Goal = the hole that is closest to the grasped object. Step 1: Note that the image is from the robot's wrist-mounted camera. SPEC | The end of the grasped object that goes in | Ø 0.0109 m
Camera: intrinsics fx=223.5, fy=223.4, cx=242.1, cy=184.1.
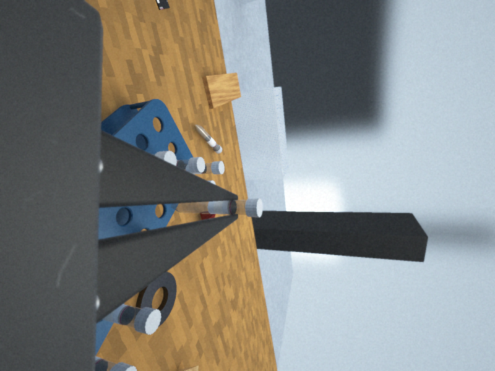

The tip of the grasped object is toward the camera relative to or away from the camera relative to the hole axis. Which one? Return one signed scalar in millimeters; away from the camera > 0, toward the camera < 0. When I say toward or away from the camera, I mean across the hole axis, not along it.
-11.7

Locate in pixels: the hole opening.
(161, 210)

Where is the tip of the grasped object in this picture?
(171, 206)

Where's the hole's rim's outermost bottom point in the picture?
(160, 217)

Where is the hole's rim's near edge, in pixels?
(155, 210)

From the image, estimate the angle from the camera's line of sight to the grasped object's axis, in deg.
50°

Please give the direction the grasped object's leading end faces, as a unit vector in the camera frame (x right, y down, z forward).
[-0.92, 0.02, 0.39]

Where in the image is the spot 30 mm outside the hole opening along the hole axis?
(188, 210)

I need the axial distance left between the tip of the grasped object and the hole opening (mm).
21.1 mm

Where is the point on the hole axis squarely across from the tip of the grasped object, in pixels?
(179, 210)

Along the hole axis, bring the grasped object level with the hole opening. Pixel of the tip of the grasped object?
(152, 205)

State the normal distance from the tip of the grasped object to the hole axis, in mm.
12.4 mm
